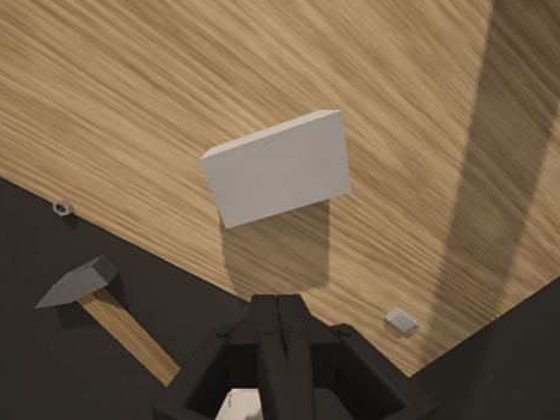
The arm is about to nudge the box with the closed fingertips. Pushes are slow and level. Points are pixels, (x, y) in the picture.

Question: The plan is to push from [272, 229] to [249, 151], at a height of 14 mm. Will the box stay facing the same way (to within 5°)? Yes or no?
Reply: No
